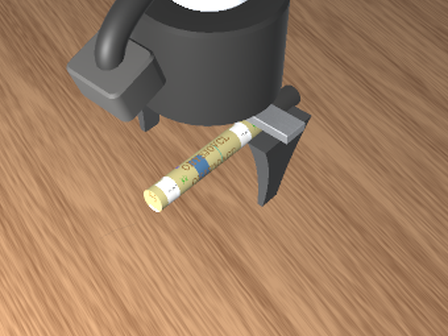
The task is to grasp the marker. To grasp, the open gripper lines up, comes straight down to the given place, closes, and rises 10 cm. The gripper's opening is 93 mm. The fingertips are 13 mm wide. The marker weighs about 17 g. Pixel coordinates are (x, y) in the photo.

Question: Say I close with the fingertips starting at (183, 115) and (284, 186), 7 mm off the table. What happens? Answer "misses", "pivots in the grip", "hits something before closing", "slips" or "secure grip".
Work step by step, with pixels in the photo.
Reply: Way in: clear.
The fingers overlap it by 9 mm from their tips.
Width at the pads: 16 mm
Once gripped, the pads press on it head-on.
Weight: about 17 g
Center of mass: (227, 144), 1 mm horizontally from the middle of where it's gripped
The pads can hold that.
Answer: secure grip
